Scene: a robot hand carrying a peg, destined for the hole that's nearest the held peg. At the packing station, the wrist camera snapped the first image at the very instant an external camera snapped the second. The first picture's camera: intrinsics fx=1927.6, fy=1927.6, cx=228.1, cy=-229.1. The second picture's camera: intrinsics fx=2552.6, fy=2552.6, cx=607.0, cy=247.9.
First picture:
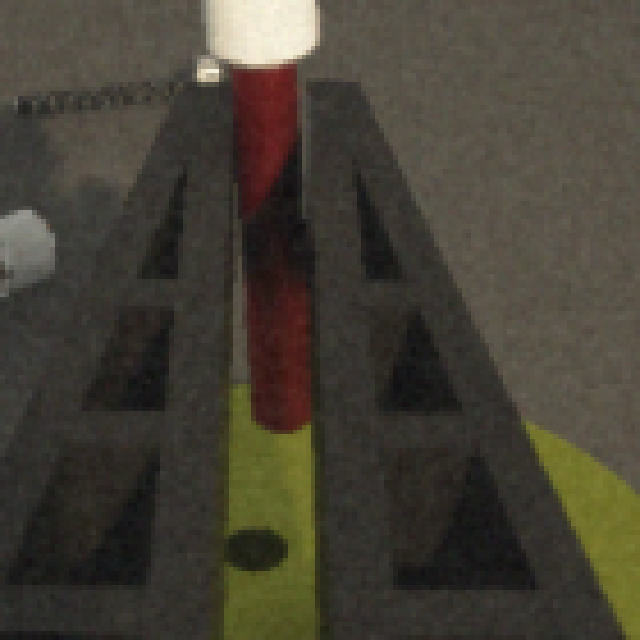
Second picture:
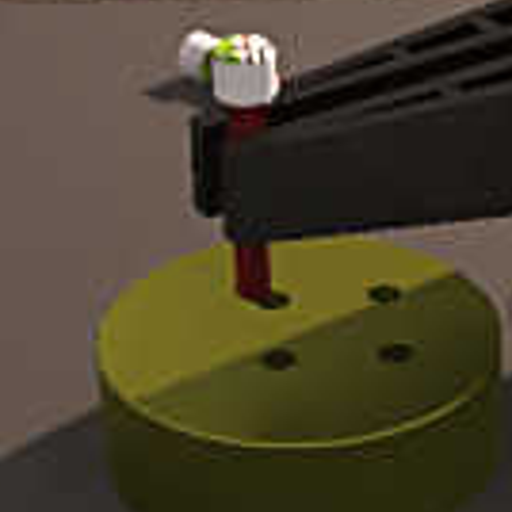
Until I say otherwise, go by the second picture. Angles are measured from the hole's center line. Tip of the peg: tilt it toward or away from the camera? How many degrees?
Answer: Toward, 2°
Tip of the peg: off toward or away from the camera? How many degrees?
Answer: Away, 2°
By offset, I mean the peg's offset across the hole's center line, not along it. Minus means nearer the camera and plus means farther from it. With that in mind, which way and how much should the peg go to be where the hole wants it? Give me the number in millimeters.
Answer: -1.1 mm
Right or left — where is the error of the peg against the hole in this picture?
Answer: Left
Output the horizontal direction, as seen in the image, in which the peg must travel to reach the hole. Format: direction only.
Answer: right
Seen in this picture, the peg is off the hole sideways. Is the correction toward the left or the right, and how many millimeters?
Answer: Toward the right, 2.9 mm
